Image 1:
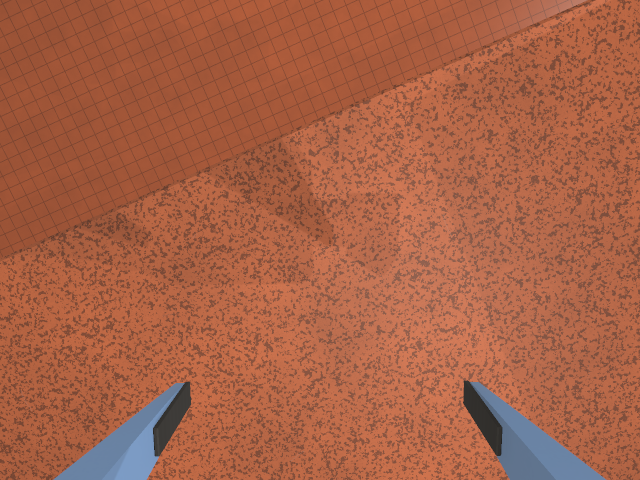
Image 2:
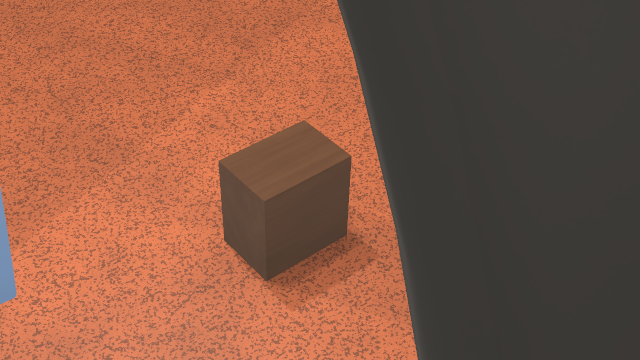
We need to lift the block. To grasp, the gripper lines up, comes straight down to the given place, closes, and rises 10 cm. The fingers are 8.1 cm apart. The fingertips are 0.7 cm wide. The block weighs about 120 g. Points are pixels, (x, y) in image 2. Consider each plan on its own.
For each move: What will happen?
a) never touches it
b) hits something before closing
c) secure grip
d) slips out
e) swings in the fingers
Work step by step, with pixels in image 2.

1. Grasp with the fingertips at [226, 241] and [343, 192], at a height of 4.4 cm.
Way in: a finger hits the block at [342, 160].
Answer: b

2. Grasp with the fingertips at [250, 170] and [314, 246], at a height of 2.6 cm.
Way in: clear.
The fingers overlap it by 4.1 cm from their tips.
Width at the pads: 4.6 cm
Once gripped, the pads press on it about 5° from head-on.
Weight: about 120 g
Center of mass: [285, 199], 0.2 cm horizontally from the middle of where it's gripped
The pads can hold that.
Answer: c
